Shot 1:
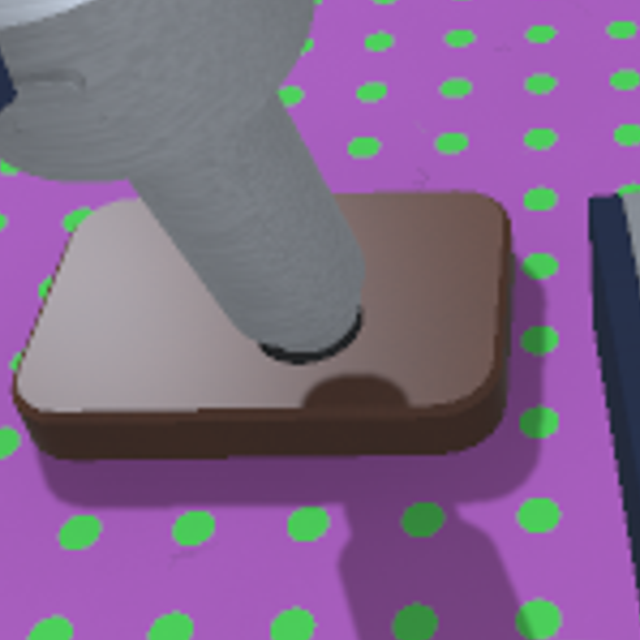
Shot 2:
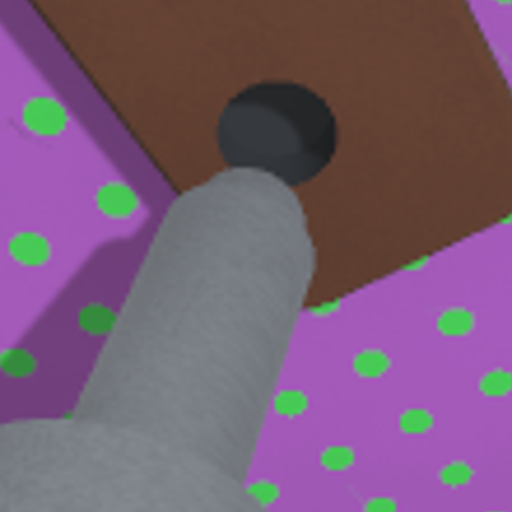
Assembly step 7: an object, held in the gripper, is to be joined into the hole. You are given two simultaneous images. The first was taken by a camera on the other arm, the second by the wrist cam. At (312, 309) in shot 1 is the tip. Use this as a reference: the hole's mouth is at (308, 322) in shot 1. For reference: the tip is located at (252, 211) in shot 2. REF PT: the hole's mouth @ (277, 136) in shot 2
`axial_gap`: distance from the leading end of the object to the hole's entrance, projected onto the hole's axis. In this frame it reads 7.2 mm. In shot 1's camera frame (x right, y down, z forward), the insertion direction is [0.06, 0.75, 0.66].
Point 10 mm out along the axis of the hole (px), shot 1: (293, 261)
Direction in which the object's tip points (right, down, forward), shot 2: [0.14, -0.73, 0.67]
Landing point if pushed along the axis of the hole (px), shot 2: (250, 173)
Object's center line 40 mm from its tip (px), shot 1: (172, 86)
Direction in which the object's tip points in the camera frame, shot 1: [0.17, 0.57, 0.81]
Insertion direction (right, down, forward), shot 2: [-0.11, -0.73, 0.68]
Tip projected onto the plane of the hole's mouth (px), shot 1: (323, 353)
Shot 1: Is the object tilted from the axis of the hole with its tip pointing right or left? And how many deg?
Right, 10.1°
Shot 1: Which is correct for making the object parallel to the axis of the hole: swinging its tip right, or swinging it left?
Left
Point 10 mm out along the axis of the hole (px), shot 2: (281, 189)
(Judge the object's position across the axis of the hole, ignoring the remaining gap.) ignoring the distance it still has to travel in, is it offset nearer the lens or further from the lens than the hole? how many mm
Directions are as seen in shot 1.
nearer the lens, 5.3 mm
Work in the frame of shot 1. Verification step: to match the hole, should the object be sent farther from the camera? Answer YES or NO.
YES
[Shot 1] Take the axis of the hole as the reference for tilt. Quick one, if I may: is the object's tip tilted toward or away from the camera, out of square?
Away
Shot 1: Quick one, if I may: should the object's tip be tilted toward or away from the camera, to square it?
Toward
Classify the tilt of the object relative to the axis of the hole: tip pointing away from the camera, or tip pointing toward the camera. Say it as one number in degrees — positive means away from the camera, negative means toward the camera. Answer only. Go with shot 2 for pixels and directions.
-1.0
